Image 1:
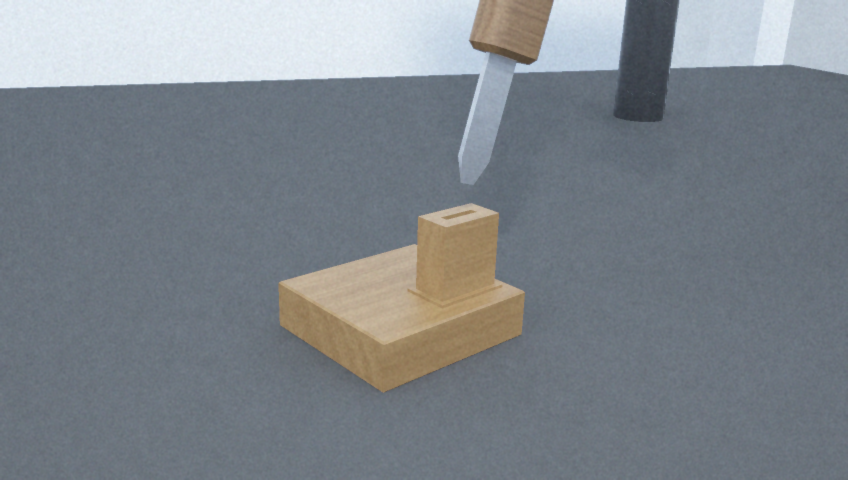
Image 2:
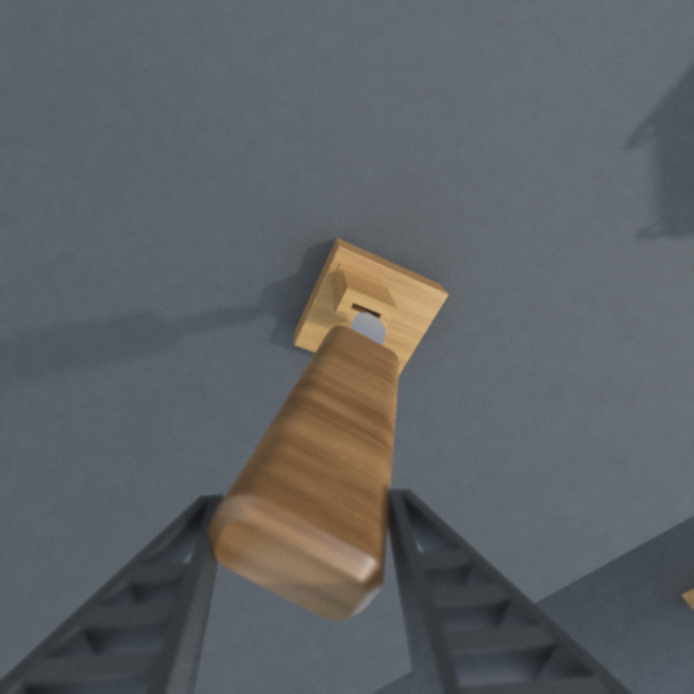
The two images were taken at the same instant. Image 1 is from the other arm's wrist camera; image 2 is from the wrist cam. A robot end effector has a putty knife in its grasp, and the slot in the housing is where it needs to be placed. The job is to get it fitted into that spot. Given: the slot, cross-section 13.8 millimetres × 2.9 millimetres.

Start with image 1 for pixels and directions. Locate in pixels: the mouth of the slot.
(459, 214)

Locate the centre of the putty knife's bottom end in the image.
(467, 183)

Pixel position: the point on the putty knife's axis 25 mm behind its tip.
(488, 106)

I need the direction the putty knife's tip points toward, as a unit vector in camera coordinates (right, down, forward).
[-0.25, 0.95, 0.18]

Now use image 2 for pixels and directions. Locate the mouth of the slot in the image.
(366, 311)

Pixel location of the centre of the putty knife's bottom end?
(372, 316)

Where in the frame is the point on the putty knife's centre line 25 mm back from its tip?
(365, 337)

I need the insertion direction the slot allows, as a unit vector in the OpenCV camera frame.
[-0.08, -0.47, 0.88]

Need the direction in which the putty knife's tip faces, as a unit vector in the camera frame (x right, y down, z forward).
[0.16, -0.34, 0.93]

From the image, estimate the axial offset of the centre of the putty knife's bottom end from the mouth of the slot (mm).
11.1

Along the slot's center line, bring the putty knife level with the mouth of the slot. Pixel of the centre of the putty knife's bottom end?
(368, 305)

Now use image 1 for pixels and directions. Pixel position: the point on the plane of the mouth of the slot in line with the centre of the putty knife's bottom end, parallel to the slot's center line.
(465, 216)

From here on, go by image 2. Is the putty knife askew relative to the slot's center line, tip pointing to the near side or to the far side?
far side

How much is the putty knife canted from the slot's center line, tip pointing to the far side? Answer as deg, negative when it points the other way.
12

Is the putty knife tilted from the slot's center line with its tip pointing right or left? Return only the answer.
right

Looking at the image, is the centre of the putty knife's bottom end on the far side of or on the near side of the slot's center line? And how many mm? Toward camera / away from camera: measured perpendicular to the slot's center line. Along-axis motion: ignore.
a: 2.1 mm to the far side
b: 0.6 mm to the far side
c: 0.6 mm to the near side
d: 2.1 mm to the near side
d

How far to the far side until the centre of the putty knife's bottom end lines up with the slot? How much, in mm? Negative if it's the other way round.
2.1

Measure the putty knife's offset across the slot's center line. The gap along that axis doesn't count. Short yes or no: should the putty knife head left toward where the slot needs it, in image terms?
Yes

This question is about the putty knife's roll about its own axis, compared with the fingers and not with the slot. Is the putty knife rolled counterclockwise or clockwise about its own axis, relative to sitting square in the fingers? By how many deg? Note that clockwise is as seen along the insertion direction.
24 deg clockwise
